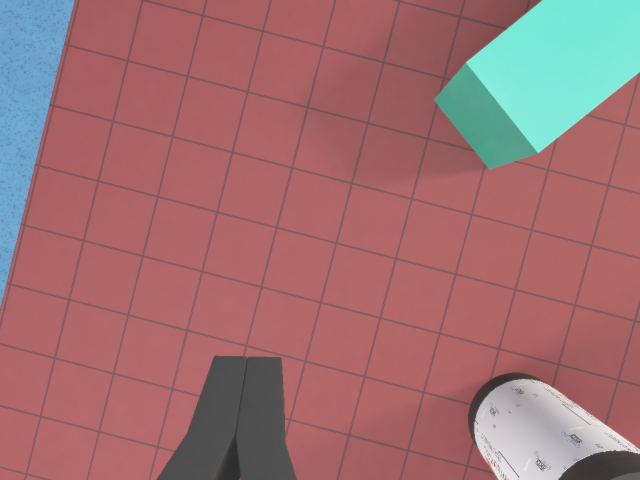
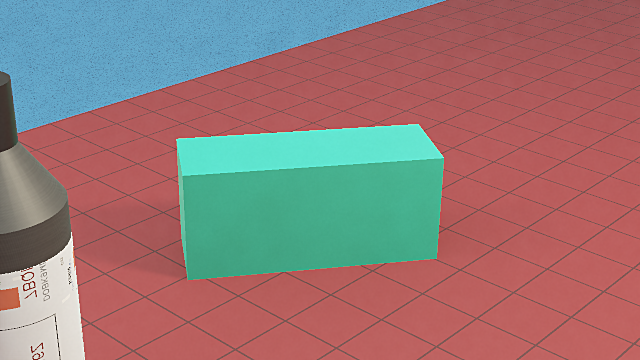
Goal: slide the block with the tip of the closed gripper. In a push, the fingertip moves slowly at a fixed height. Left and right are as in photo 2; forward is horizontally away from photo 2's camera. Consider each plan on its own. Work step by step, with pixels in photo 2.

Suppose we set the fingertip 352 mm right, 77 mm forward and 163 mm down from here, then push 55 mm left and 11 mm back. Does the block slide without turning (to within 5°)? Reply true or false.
Center of mass: [307, 199]
Path: [483, 167] to [406, 173]
The line of the push goes through the center of mass.
That leaves almost no lever to turn it.
Answer: true

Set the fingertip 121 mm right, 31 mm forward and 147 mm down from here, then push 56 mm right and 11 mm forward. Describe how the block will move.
Center of mass: [307, 199]
Path: [142, 171] to [229, 165]
The line of the push goes through the center of mass.
That leaves almost no lever to turn it.
Answer: It slides along with almost no turn.

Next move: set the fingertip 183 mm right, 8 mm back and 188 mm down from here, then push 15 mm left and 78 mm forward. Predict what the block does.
Center of mass: [307, 199]
Path: [234, 256] to [221, 201]
Looking along the push, its line passes 56 mm left of the center of mass.
Pushing on the left turns it clockwise.
Answer: It slides, and turns clockwise by about 35° (seen from above).
